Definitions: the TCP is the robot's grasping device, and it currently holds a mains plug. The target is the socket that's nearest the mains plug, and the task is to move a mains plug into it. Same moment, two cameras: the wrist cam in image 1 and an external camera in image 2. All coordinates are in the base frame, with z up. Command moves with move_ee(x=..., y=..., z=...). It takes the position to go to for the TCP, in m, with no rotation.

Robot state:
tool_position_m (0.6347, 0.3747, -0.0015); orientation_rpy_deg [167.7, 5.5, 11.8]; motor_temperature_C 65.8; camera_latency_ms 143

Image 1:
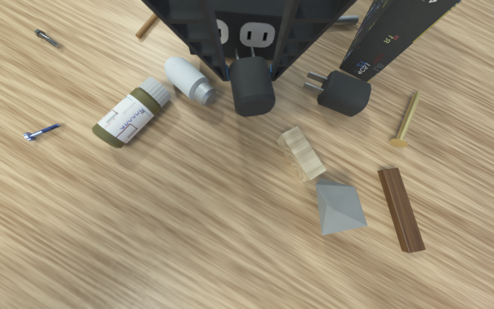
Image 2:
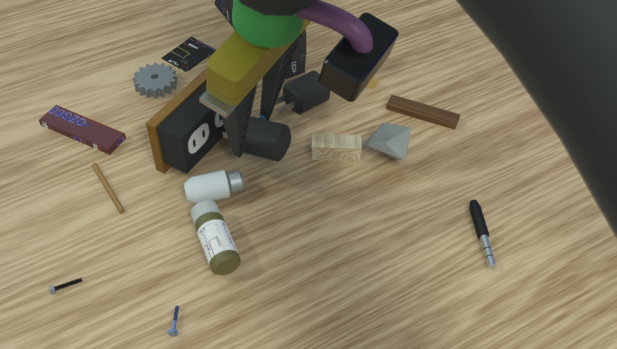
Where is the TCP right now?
(0.6347, 0.3747, -0.0015)

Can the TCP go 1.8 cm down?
move_ee(x=0.6347, y=0.3747, z=-0.0195)
